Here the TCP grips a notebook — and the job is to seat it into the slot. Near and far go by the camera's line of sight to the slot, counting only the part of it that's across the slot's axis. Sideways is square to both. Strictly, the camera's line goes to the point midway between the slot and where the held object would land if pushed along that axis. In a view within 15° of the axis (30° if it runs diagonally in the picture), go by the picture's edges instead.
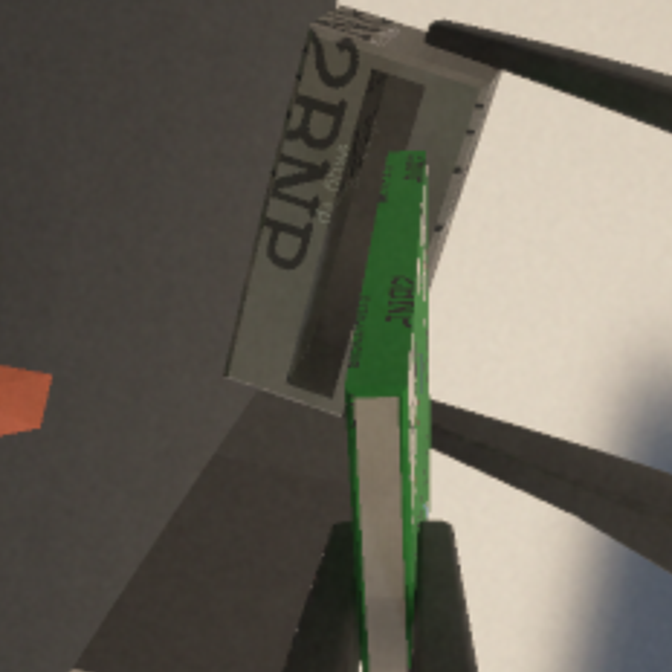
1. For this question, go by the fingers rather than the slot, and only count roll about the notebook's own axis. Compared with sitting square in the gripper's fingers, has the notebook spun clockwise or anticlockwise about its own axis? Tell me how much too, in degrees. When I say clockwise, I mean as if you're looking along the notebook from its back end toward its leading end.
0°
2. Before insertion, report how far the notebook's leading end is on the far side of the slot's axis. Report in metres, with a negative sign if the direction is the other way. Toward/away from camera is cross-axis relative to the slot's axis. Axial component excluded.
0.0032
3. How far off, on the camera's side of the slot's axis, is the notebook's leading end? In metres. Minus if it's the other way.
-0.0032
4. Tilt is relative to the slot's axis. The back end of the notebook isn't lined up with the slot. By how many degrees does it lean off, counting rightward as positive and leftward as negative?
+8°
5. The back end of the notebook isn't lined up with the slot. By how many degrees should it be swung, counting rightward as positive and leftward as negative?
-8°
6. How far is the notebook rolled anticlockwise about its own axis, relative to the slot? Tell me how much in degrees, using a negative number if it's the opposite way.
17
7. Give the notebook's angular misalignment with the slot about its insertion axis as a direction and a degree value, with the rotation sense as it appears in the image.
anticlockwise 17 deg
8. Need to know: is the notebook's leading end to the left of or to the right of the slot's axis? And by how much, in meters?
Right, 0.0163 m
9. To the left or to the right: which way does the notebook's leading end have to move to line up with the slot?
Left
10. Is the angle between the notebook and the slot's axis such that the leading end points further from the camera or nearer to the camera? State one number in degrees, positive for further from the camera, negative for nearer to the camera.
6
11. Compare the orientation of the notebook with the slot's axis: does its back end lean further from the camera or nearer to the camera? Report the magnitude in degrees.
Nearer, 6°
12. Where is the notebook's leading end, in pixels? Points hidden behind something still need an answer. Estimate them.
[410, 318]
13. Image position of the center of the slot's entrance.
[350, 243]
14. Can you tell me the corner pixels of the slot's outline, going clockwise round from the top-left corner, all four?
[372, 68], [426, 85], [332, 399], [285, 383]
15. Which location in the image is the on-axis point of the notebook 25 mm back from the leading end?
[405, 379]
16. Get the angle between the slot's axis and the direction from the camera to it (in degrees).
25°
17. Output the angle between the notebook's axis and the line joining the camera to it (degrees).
23°
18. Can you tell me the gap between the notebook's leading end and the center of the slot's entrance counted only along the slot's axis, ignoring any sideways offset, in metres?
0.0082 m
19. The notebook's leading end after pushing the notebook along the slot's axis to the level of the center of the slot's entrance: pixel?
[419, 300]
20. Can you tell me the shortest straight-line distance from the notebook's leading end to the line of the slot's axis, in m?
0.0166 m
